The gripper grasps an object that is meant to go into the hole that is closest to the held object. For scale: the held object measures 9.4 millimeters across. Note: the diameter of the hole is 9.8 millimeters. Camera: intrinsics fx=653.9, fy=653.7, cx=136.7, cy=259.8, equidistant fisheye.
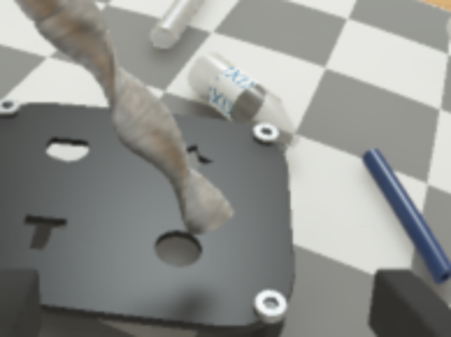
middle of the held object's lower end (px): (211, 222)
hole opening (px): (178, 248)
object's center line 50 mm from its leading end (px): (60, 8)
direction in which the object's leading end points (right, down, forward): [0.50, 0.58, 0.64]
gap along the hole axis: 12.0 mm
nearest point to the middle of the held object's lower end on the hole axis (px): (183, 207)
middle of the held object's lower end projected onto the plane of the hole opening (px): (203, 262)

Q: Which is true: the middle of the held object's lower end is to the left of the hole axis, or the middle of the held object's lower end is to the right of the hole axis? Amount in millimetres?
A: right, 5.5 mm

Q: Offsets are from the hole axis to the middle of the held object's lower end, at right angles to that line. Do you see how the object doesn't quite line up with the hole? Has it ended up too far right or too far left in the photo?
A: It's ended up too far right.

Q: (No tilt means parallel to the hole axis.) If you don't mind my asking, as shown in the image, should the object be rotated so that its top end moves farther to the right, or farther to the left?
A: Its top end should move 32° farther to the right.

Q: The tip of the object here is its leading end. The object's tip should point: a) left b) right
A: a

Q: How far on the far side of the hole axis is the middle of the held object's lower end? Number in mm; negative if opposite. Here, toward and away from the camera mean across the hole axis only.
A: -2.8

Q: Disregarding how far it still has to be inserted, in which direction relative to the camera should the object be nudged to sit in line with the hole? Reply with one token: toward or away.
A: away
